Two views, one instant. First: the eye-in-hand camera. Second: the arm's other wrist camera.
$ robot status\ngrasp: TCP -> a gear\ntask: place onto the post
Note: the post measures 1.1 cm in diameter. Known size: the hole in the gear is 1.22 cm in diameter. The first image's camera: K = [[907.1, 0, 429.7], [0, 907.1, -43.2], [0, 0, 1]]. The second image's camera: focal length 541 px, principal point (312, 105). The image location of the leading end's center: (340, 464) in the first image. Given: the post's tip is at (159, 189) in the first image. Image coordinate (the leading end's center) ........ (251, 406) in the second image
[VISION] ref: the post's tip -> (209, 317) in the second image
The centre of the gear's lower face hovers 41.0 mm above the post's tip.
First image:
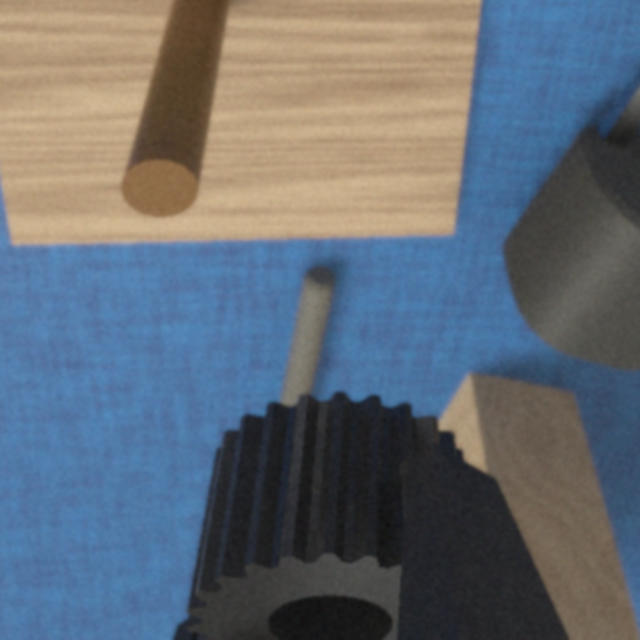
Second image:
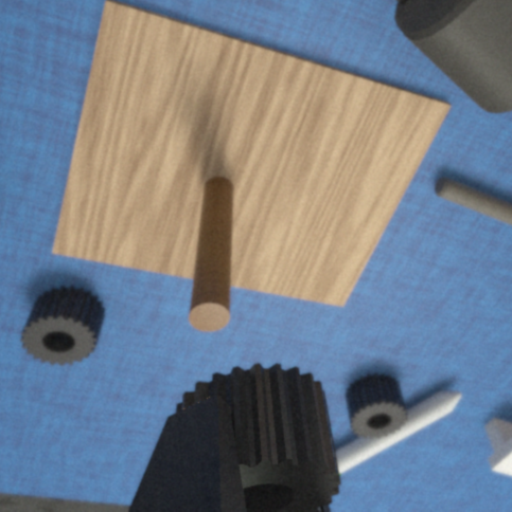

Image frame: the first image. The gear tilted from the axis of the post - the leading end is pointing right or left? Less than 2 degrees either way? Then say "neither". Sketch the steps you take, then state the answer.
Leading end at (340, 464)
10 mm back along its center line: (334, 563)
If it were straight, that would be at (342, 558)
The difference has a component of 7.2 px left
At about 9.84 px/mm, that's 7.2 / 9.84 = 0.7 mm
Its back end leans asin(0.7 / 10) = 4° that way, so its leading end points right
So: Right

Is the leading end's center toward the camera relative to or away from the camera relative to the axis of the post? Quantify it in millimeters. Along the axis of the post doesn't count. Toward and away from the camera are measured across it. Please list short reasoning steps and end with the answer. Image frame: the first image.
The first image: leading end at (340, 464), post at (159, 189)
The second image: leading end at (251, 406), post at (209, 317)
Let g be the gap along the axis, d the offset away from the first image's camera, and s the offset to the right in the first image
s ≈ 25.6 mm
In the first image it looks 26.1 mm out along the axis: 0.68 g + 0.73 d - 0.1 s = 26.1
In the second image it looks 8.9 mm across the axis (right is positive): 0.95 d + 0.3 s = 8.9
Solving: g = 40.8 mm, d = 1.3 mm
So: Away, 1.3 mm

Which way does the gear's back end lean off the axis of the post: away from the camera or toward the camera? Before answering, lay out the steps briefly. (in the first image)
If it were straight, the gear would be seen about 57° from end-on
It's seen about 62° from end-on
Its back end leans 62 - 57 = 5° away from the camera, so its leading end points toward the camera
So: Away
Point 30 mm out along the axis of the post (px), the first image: (120, 367)
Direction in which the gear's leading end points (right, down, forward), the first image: [-0.02, -0.54, 0.84]
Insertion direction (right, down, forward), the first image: [-0.11, -0.46, 0.88]
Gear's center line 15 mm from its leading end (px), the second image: (257, 498)
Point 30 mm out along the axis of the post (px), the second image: (201, 427)
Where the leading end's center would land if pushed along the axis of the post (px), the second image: (250, 251)
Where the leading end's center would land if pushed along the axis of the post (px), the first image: (334, 204)

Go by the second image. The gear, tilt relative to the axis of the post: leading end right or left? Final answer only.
Left

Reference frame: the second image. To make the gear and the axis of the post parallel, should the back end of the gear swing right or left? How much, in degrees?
Left, 4 degrees

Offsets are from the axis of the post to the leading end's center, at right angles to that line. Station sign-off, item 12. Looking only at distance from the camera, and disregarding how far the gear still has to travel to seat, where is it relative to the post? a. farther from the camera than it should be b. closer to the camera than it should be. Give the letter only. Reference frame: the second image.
b

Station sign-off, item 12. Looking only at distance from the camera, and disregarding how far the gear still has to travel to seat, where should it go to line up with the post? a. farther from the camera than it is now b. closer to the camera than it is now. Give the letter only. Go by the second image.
a
